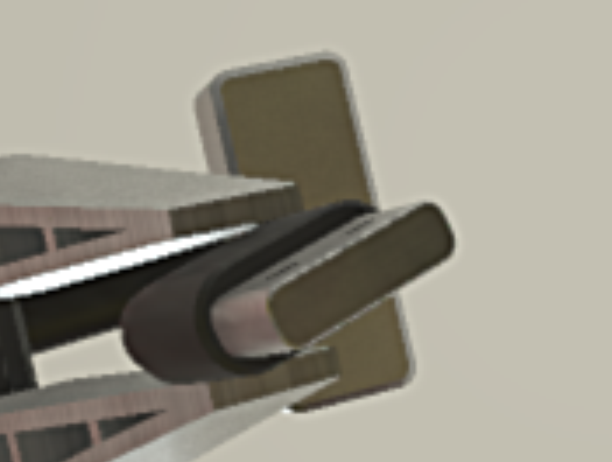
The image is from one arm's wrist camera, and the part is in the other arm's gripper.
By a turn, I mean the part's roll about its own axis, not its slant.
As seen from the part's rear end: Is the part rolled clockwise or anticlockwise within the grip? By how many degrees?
Clockwise, 15°
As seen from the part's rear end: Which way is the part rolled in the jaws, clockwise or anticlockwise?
Clockwise
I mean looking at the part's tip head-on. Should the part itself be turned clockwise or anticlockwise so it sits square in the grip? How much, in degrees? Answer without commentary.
Clockwise, 15°
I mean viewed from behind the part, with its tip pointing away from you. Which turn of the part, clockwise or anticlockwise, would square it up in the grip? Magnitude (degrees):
Anticlockwise, 15°
